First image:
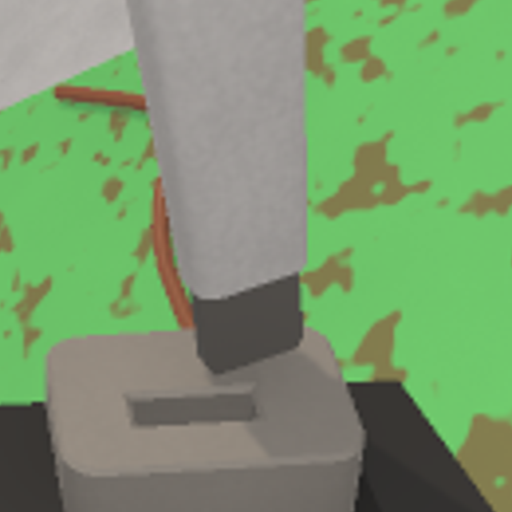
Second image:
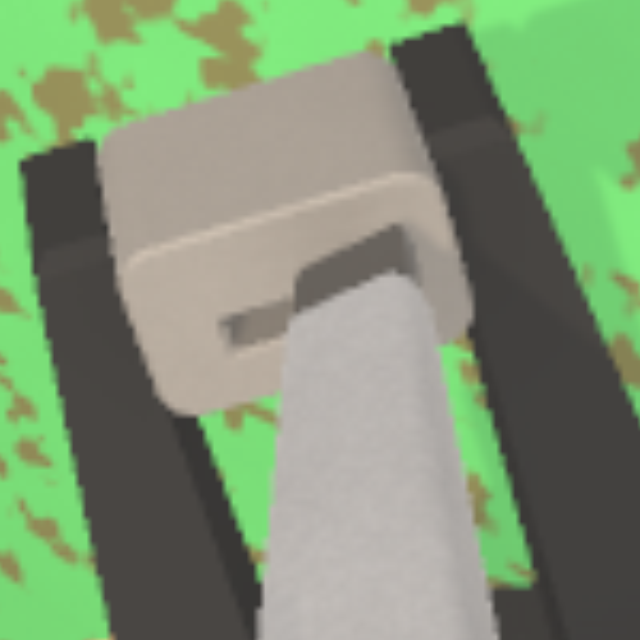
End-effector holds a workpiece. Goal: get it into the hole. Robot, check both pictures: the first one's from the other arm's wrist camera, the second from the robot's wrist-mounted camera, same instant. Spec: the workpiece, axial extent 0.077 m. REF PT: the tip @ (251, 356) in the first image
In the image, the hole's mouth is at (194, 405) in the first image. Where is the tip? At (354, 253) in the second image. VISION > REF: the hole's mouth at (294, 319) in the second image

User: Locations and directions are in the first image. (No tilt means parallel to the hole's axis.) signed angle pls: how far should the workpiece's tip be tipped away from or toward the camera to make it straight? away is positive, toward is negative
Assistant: +3°
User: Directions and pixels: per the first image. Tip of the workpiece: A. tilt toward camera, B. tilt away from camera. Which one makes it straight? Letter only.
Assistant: B
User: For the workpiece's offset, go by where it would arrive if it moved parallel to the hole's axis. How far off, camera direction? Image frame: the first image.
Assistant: 5 mm too far from the camera.
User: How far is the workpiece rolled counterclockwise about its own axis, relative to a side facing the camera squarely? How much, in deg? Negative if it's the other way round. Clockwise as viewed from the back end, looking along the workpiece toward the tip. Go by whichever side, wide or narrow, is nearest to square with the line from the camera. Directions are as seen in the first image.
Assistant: 23
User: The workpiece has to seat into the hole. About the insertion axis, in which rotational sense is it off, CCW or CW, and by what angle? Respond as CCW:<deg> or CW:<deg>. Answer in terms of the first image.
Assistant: CCW:15
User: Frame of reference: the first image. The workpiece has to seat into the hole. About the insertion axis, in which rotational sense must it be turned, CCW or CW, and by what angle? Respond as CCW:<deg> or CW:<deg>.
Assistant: CW:15
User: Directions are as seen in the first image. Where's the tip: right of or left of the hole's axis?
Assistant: Right
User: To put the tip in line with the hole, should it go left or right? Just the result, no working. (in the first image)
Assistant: Left
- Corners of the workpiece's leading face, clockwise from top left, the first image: (206, 365), (288, 336), (297, 347), (214, 376)
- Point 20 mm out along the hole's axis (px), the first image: (209, 188)
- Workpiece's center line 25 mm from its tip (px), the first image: (223, 69)
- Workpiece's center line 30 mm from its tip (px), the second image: (369, 537)
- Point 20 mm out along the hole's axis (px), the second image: (345, 511)
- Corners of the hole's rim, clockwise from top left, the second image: (224, 322), (354, 283), (364, 316), (235, 354)
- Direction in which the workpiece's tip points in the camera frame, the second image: [0.13, -0.53, 0.84]
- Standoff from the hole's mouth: 1 mm
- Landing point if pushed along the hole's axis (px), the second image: (353, 248)
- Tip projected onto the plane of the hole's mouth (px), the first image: (251, 362)
